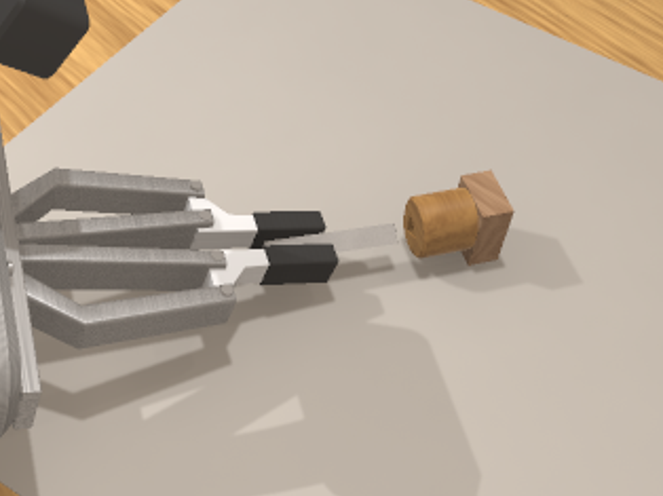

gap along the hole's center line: 7.5 mm
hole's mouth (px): (410, 227)

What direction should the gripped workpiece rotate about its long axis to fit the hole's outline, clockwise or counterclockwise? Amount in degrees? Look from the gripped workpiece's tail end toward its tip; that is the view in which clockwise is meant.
Unclear from this view: probably between 35.0° clockwise and 12.0° counterclockwise. A closer look or another angle would help.

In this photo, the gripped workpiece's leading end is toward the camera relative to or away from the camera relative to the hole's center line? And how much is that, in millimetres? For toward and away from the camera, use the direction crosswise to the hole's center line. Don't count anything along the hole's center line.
Hard to tell from this view: somewhere between 6.0 mm toward and 5.0 mm away. I'd look again from closer, or from another side.
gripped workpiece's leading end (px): (394, 234)
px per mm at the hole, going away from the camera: 0.8

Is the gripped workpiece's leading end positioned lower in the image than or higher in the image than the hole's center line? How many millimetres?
lower, 1.4 mm

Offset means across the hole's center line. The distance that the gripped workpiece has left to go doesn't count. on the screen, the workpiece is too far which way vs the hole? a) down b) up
a
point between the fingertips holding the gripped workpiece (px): (323, 246)
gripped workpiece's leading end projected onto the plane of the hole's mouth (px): (412, 230)
